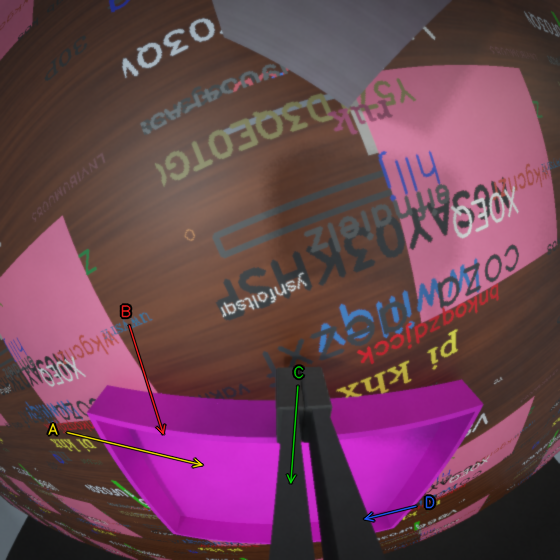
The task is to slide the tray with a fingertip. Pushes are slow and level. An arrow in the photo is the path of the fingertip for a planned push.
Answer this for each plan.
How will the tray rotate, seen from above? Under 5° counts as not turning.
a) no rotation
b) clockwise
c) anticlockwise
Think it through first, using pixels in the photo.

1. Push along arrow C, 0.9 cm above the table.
Center of mass: (287, 490)
Path: (297, 386) to (290, 482)
Looking along the push, its line passes 0.1 cm left of the center of mass.
That leaves almost no lever to turn it.
Answer: a
